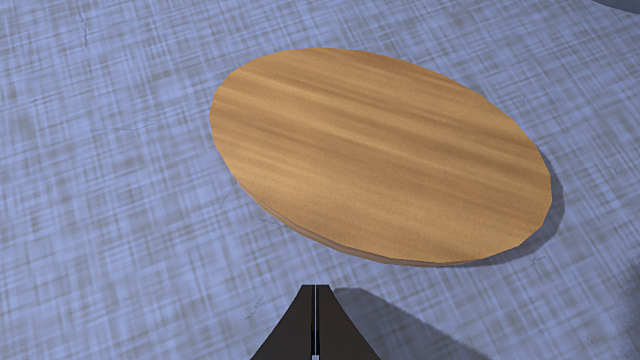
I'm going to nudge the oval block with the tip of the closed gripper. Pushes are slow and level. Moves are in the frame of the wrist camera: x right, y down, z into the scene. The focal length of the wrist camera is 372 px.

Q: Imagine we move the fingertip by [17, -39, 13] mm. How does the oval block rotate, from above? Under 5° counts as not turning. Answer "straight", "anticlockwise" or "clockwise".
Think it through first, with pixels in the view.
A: The push goes from [315, 296] to [363, 175].
In the view, it goes mostly up.
The center of mass is at [372, 153].
The push's line passes through the center of mass.
Pushing up, through the center of mass, slides it with almost no turn.
Answer: straight

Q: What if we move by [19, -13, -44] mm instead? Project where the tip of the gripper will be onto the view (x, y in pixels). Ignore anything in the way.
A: [404, 301]

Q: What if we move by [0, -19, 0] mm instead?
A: [315, 237]
